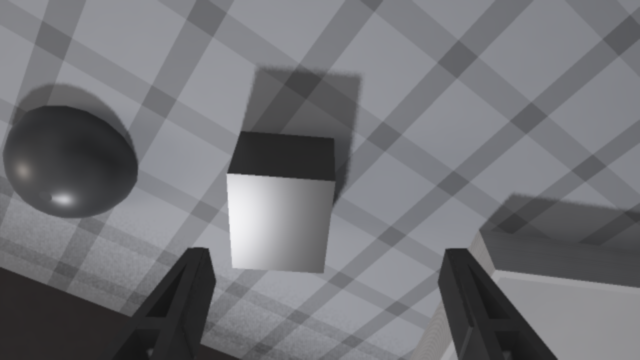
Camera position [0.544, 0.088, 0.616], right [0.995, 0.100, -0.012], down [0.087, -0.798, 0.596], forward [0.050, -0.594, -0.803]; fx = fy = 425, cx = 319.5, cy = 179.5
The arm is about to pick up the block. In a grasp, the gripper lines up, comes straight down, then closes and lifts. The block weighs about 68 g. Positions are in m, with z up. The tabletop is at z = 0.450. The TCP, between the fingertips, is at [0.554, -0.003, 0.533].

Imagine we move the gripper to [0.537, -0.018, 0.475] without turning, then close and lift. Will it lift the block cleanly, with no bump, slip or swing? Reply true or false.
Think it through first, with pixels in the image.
Open fingertips: [203, 178] and [359, 178]
Their height above the table: 0.025 m
Way in: clear.
The fingers overlap it by 0.008 m from their tips.
Width at the pads: 0.043 m
Once gripped, the pads press on it head-on.
Weight: about 68 g
Center of mass: [282, 203], 0.021 m horizontally from the middle of where it's gripped
The pads can hold that.
Answer: true
